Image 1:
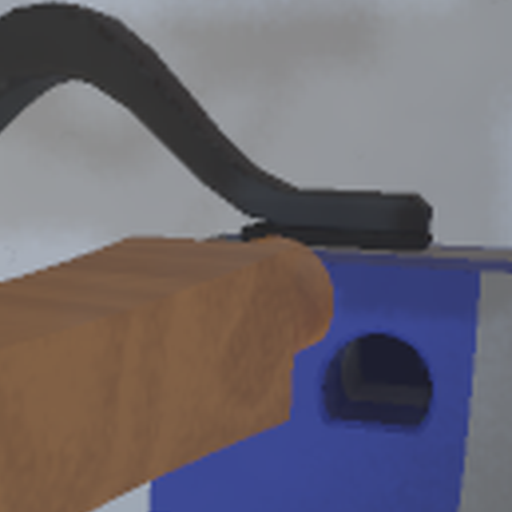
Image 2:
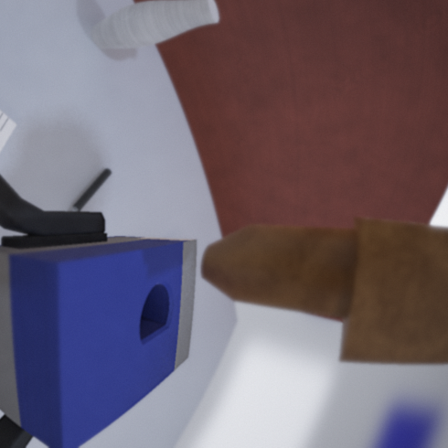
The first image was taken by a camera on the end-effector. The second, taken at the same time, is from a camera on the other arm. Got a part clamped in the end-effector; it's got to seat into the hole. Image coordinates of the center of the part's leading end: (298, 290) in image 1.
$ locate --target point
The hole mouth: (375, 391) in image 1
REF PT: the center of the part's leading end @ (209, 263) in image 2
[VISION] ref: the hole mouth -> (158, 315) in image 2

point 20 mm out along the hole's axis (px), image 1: (338, 433)
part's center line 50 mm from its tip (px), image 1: (43, 390)
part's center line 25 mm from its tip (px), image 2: (373, 280)
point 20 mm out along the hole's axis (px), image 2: (256, 332)
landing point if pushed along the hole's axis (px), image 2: (142, 257)
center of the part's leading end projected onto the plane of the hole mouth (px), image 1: (324, 275)
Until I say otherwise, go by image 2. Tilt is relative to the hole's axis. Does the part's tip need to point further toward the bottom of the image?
Yes
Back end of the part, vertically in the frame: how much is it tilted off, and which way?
3°, down
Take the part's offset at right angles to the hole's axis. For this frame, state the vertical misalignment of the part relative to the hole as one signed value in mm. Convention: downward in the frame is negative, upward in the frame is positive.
+10.2 mm
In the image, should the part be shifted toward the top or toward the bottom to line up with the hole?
Toward the bottom
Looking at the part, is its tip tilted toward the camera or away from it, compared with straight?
away
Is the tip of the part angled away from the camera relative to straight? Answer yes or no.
yes
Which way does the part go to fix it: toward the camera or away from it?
Away from the camera, 10.1 mm.
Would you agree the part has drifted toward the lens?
Yes
